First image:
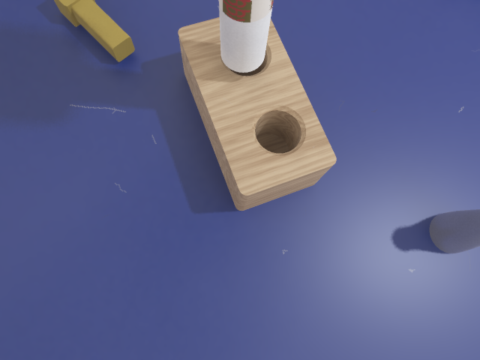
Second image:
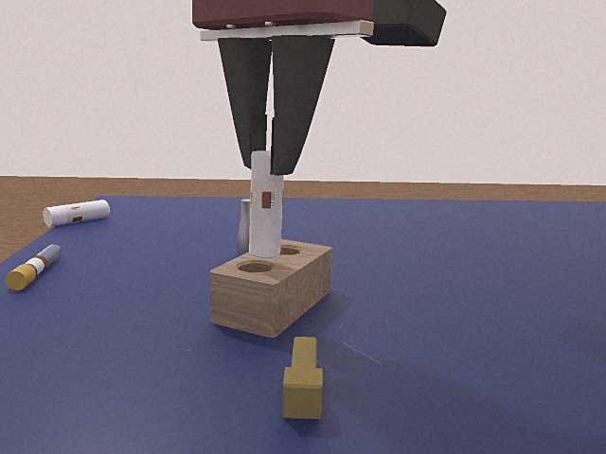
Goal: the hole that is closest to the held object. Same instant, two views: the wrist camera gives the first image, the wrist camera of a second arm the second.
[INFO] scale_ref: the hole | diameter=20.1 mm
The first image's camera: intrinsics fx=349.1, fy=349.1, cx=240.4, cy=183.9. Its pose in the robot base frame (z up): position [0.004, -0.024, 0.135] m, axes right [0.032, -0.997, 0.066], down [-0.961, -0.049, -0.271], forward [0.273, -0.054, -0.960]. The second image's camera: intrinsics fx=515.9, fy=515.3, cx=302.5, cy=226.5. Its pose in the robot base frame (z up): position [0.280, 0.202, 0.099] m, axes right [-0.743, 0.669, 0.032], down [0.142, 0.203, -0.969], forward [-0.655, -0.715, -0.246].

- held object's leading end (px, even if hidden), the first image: (242,54)
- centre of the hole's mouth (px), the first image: (245,54)
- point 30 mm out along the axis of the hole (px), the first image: (252,3)
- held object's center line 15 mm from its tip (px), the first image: (244,30)
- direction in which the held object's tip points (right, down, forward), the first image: [-0.03, 0.27, 0.96]
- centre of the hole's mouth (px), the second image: (255,266)
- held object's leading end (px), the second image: (264,253)
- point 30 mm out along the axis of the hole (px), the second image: (255,217)
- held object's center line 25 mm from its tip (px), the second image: (266,213)
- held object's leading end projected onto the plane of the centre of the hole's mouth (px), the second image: (264,264)
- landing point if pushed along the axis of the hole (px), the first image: (241,64)

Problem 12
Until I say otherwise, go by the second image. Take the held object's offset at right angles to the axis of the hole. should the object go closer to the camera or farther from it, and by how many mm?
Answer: closer to the camera, 2.1 mm

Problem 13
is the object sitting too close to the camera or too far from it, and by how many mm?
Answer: too far from the camera, 2.1 mm

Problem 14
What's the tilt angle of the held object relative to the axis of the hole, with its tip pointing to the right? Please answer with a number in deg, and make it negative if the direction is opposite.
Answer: -1.1
